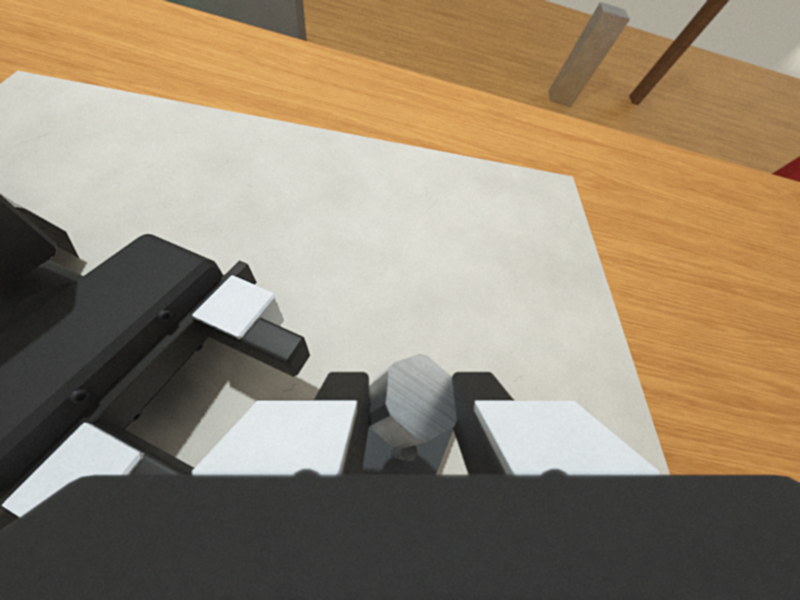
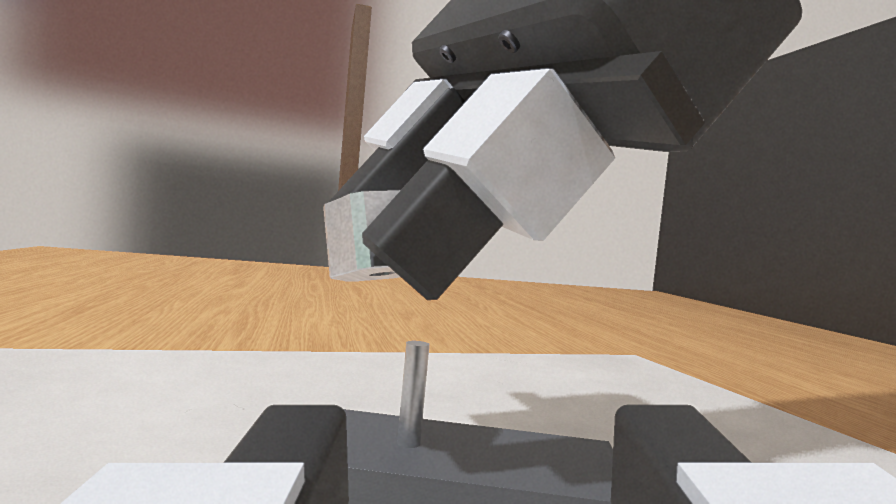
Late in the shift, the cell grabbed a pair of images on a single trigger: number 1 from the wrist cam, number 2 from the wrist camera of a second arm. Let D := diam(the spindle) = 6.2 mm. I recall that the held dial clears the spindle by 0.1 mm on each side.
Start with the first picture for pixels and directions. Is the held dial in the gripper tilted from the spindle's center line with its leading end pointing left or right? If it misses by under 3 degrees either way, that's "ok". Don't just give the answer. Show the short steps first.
Leading end at (398, 407)
10 mm back along its center line: (412, 399)
If it were straight, that would be at (404, 403)
The difference has a component of 8.4 px right
At about 3.21 px/mm, that's 8.4 / 3.21 = 2.6 mm
Its back end leans asin(2.6 / 10) = 15° that way, so its leading end points left
Answer: left
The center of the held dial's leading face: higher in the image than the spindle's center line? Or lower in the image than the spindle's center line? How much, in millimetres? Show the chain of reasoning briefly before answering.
Leading end at (398, 407), spindle at (409, 451)
Gap along the axis ≈ 18.5 mm
Pushed straight on, it lands at (390, 412)
Its miss has a component of 39.0 px toward the top of the picture
Scale that way ≈ 2.89 px/mm
Offset = 39.0 / 2.89 = 13.5 mm
Answer: 13.5 mm higher
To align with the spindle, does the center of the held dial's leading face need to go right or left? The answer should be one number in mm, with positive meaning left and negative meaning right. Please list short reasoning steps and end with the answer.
Leading end at (398, 407), spindle at (409, 451)
Gap along the axis ≈ 18.5 mm
Pushed straight on, it lands at (390, 412)
Its miss has a component of 18.4 px left
Scale that way ≈ 2.58 px/mm
Offset = 18.4 / 2.58 = 7.1 mm
Answer: -7.1
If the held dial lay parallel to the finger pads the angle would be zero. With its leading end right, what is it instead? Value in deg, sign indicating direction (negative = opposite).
-24
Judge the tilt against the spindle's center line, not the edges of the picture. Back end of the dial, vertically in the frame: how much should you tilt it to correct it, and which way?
7°, down
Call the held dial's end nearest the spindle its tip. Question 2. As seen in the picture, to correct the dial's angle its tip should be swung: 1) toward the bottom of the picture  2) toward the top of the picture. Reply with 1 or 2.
2
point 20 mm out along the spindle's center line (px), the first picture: (422, 453)
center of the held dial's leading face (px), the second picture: (382, 273)
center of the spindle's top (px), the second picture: (417, 343)
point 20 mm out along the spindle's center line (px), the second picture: (424, 267)
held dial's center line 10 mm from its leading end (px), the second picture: (378, 232)
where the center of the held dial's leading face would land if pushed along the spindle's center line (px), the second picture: (375, 350)
